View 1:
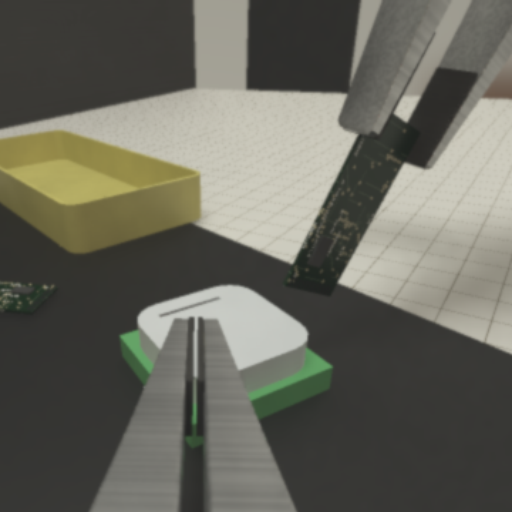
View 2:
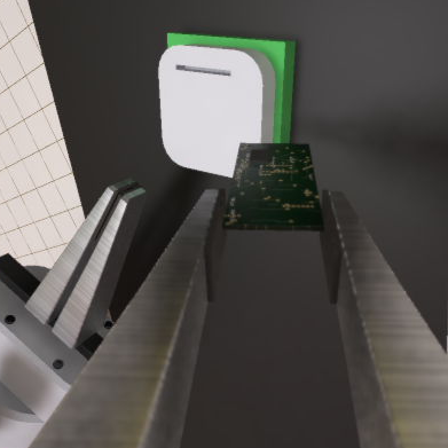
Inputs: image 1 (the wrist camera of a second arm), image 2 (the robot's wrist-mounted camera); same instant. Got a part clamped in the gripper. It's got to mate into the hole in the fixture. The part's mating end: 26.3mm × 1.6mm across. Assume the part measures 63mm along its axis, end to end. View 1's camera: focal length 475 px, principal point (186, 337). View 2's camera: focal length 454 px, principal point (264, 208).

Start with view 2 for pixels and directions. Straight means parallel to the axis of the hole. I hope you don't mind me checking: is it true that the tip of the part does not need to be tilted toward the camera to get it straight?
No
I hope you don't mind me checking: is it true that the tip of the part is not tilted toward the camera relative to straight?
Yes
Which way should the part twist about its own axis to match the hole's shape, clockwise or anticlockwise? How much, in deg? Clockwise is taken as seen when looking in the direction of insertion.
clockwise, 1°
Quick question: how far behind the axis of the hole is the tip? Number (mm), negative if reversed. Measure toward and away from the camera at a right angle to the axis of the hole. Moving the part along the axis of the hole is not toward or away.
-25.3
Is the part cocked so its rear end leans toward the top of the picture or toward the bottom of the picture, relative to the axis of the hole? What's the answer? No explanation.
down
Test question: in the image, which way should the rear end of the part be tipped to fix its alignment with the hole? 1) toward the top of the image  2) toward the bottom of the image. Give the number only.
1
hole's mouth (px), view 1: (190, 306)
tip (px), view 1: (307, 290)
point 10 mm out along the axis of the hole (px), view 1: (189, 283)
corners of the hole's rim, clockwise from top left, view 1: (158, 315), (218, 296), (221, 298), (160, 317)
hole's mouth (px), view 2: (202, 70)
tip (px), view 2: (274, 145)
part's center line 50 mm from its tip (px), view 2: (273, 204)
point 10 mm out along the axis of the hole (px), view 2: (187, 72)
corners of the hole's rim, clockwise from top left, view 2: (175, 64), (230, 70), (230, 76), (175, 69)
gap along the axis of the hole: 6.7 mm
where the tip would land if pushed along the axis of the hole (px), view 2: (281, 141)
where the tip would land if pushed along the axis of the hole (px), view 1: (305, 306)
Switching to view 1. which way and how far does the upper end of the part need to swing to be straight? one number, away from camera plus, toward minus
-13°
